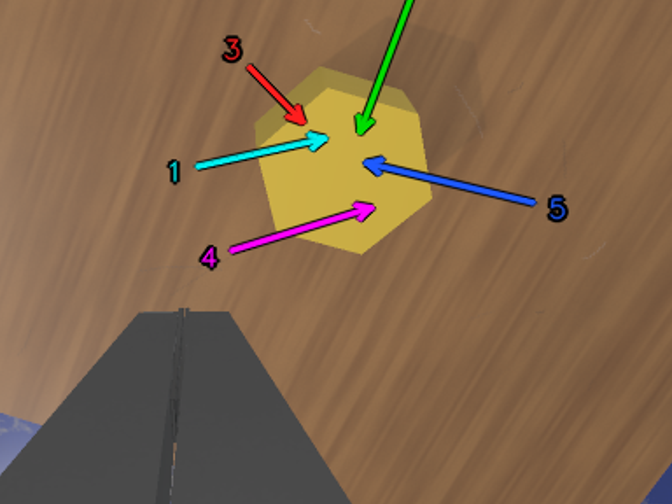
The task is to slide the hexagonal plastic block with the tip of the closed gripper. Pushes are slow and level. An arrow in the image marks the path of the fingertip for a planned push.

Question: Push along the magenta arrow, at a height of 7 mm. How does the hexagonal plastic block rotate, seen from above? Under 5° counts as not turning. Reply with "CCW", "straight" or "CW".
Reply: CCW
